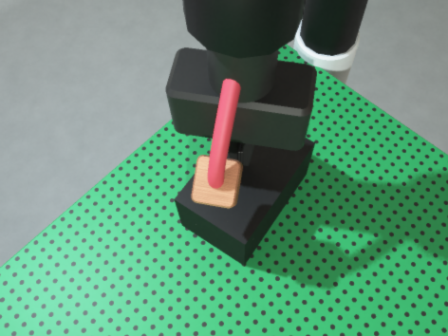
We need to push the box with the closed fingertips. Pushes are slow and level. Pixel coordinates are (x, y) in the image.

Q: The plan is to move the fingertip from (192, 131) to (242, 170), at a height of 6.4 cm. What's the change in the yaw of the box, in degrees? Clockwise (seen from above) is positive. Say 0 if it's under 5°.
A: 0
